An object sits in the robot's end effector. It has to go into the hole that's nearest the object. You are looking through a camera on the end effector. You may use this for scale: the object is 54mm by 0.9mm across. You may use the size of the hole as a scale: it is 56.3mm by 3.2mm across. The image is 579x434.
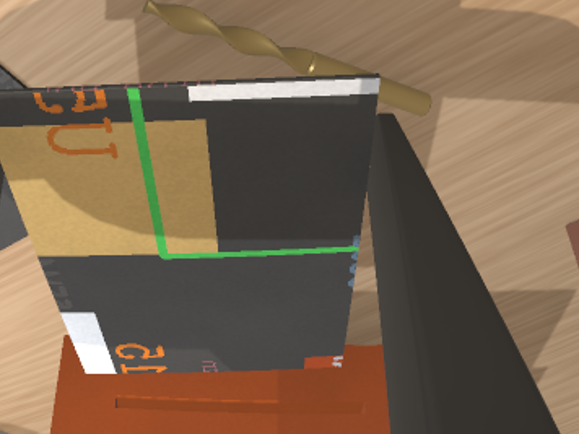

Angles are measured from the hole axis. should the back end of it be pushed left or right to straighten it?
right
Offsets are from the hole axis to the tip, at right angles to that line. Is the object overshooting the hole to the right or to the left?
left
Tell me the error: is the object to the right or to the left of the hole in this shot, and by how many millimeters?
To the left, 7 millimeters
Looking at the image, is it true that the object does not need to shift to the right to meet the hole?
No
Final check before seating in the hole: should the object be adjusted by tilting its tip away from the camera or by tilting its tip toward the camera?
It should be adjusted by tilting its tip 5.3° toward the camera.
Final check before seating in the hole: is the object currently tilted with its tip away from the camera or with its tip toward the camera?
It is tilted with its tip 5.3° away from the camera.
